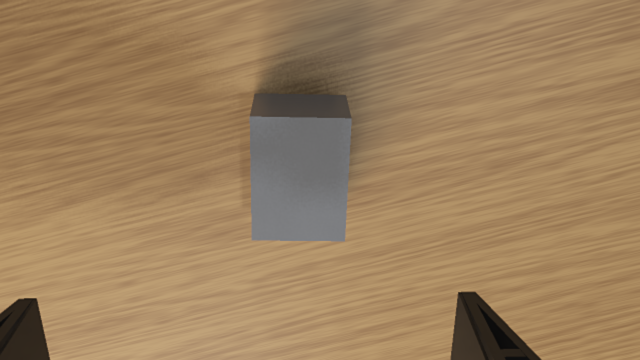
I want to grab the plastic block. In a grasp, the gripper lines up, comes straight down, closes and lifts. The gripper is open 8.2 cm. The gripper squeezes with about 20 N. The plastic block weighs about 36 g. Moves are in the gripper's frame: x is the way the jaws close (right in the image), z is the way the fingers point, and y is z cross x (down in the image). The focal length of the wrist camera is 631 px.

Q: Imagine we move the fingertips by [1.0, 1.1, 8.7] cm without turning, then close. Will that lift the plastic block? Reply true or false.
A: false

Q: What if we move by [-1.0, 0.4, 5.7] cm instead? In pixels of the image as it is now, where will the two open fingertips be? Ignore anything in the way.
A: [85, 217] and [373, 214]

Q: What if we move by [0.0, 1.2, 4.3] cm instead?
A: [111, 266] and [414, 262]
